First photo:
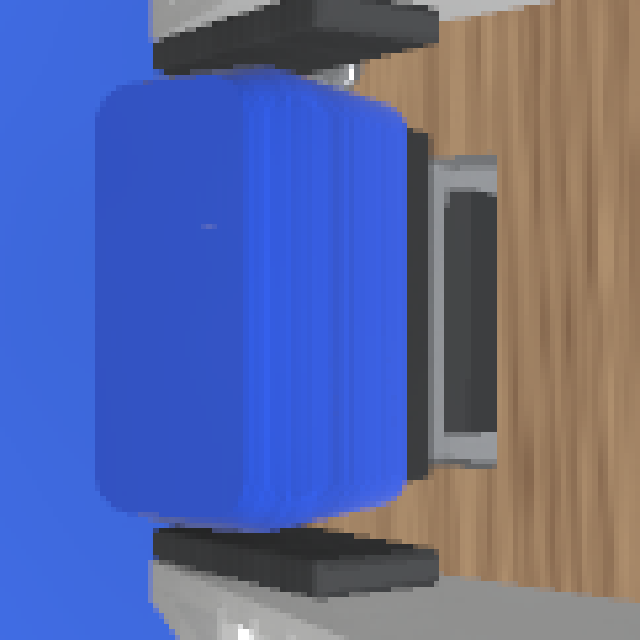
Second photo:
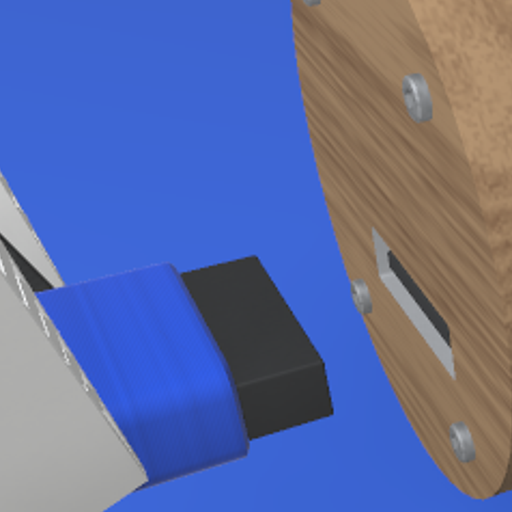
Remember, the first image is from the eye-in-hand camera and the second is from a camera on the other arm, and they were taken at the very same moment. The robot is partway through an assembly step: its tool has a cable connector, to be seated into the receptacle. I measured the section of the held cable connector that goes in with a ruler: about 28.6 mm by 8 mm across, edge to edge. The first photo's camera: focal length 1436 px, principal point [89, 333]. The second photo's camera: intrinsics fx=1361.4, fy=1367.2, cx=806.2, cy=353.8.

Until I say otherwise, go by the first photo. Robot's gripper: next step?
It's lined up and straight, so guide it straight in.

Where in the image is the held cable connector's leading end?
[387, 306]

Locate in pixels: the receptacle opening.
[454, 311]

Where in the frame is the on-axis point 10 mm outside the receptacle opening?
[411, 308]

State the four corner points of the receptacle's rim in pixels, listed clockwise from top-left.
[412, 159], [498, 152], [497, 469], [411, 465]

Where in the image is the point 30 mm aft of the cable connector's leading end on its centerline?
[206, 299]

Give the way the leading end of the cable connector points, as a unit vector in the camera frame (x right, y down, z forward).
[0.58, 0.00, 0.81]

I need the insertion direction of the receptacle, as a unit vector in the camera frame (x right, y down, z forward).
[0.58, 0.01, 0.81]

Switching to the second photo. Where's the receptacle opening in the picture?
[411, 299]

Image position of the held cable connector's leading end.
[293, 331]

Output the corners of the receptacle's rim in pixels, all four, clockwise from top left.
[370, 224], [448, 325], [455, 382], [379, 277]

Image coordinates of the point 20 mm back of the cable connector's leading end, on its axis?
[121, 378]

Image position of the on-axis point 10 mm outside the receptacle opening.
[334, 320]

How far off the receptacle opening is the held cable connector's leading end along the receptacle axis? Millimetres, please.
15 mm

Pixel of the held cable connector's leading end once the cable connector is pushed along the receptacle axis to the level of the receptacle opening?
[411, 299]

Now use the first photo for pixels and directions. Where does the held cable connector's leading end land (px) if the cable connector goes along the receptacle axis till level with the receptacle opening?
[454, 310]
